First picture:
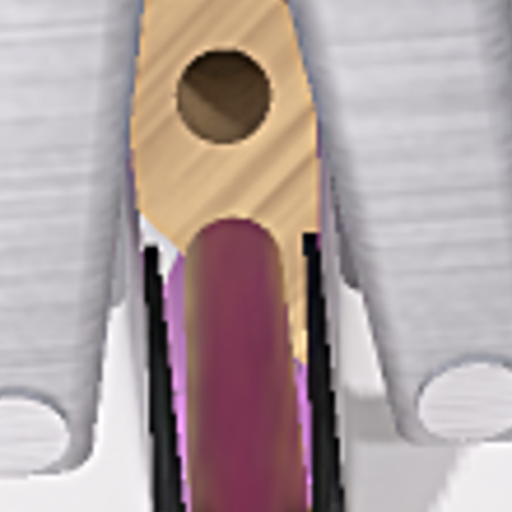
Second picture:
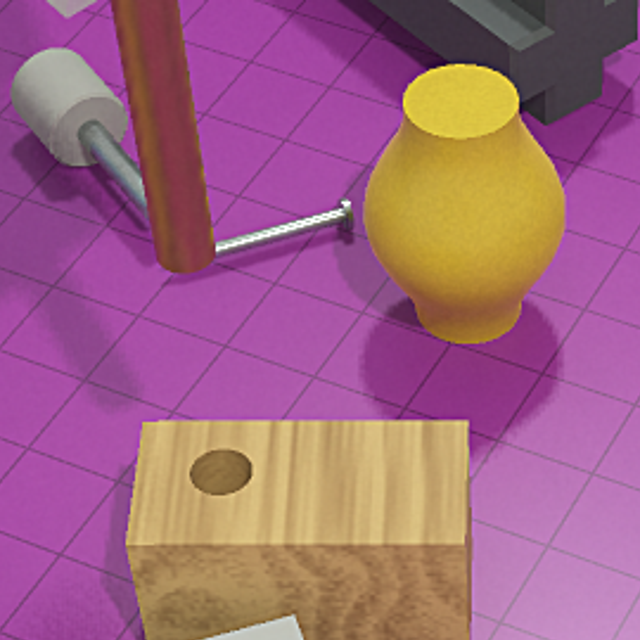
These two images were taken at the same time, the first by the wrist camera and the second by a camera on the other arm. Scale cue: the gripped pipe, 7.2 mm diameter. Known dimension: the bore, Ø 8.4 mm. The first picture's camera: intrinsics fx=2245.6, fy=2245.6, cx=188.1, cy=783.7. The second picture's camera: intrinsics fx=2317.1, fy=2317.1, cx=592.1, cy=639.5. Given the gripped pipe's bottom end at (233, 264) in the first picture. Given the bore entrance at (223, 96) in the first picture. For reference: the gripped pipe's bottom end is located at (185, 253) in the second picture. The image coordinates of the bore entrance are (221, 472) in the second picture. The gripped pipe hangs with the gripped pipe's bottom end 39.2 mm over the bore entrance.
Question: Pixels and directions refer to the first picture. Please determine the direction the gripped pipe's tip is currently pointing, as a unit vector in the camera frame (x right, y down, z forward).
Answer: [-0.01, -0.56, 0.83]

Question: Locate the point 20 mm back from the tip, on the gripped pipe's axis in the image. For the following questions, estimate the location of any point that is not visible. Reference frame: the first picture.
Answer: (240, 376)

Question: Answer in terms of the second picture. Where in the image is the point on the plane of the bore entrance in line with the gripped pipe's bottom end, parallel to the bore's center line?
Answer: (222, 473)

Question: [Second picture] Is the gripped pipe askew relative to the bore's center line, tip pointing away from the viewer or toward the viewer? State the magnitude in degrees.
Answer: 0.0 degrees

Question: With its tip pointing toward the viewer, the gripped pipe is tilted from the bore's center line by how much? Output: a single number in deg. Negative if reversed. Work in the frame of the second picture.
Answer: 0.0

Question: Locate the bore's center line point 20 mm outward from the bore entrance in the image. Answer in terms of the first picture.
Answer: (228, 173)

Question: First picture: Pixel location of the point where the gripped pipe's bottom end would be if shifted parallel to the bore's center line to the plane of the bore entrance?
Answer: (222, 100)

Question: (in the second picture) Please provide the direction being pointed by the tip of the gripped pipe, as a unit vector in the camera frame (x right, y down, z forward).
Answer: [-0.01, 0.62, 0.78]

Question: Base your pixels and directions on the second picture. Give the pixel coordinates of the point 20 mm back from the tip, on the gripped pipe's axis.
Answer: (164, 120)

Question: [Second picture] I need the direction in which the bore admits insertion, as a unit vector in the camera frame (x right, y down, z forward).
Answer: [-0.01, 0.62, 0.78]

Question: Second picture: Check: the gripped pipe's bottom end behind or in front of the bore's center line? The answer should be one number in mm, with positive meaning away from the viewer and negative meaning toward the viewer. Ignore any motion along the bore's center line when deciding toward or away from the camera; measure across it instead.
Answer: 0

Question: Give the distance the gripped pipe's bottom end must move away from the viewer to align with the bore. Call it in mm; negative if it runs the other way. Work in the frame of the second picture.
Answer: 0

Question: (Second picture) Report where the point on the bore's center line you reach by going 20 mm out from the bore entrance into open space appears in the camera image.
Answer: (203, 365)
